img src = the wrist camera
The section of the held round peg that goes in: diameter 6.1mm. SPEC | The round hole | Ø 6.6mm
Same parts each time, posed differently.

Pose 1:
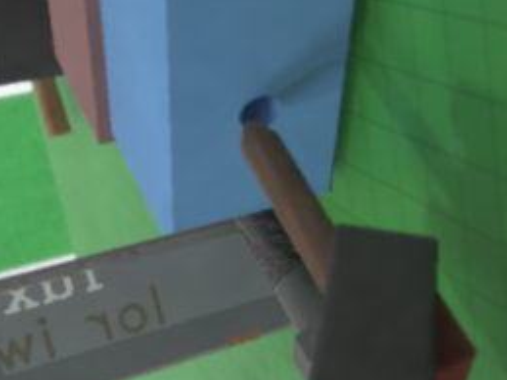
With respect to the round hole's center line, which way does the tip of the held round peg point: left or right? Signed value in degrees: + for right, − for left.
0

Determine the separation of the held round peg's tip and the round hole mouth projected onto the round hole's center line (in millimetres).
3 mm

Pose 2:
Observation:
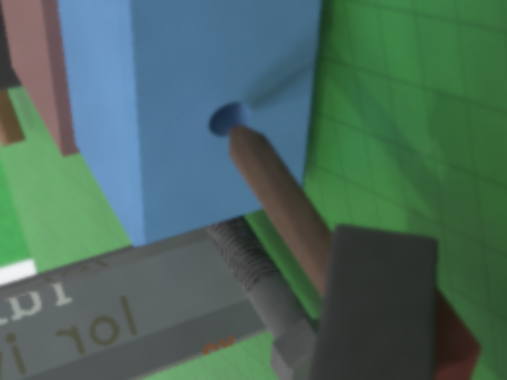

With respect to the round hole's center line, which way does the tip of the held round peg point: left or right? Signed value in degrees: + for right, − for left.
0

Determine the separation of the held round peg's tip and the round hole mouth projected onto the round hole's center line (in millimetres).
3 mm

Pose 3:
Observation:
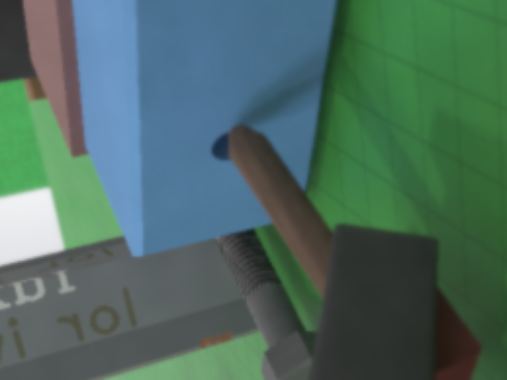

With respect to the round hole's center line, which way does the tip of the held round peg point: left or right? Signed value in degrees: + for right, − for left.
-5

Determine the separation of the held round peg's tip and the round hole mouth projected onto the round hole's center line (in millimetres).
1 mm

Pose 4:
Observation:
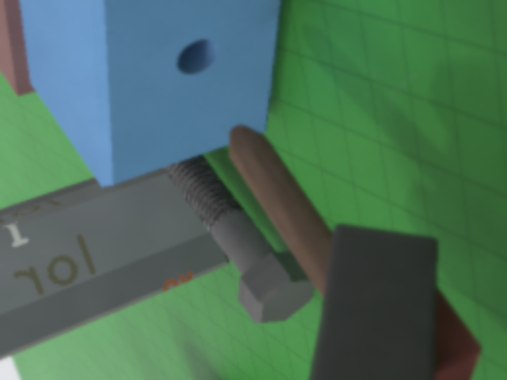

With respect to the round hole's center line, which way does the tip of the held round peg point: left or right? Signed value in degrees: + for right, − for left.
+3

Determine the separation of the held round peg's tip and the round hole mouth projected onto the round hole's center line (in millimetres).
12 mm

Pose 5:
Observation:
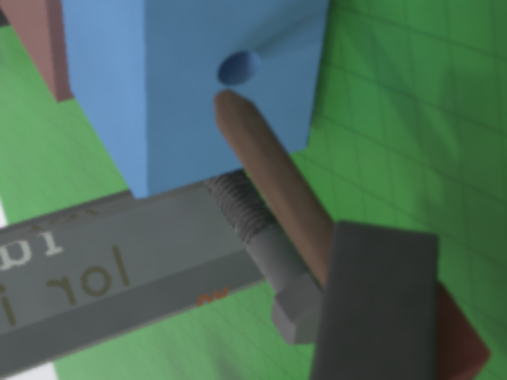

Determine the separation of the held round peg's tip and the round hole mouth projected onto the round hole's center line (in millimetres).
4 mm

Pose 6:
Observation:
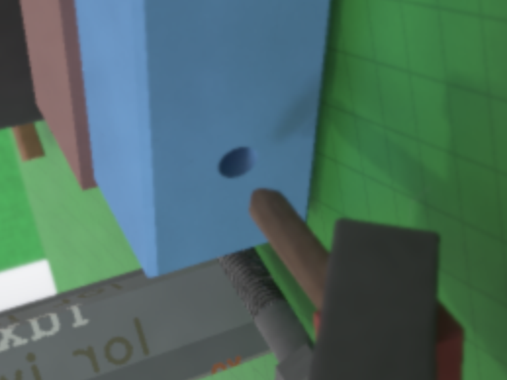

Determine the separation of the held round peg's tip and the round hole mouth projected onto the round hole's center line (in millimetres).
7 mm

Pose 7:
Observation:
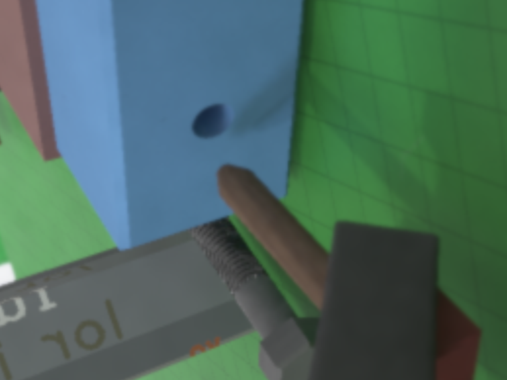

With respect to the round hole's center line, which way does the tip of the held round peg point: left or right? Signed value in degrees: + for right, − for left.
-5

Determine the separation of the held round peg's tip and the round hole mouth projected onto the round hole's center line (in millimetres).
4 mm

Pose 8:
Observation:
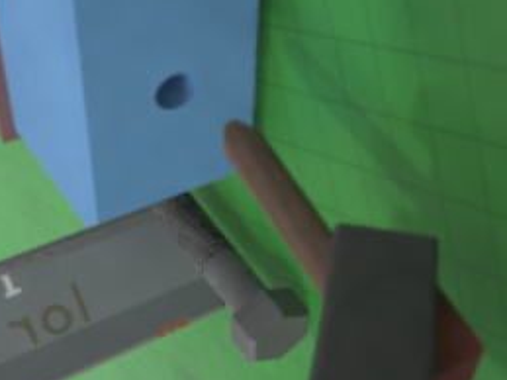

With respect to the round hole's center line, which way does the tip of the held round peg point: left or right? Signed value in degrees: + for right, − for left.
+5

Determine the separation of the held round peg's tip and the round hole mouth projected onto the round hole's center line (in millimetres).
10 mm
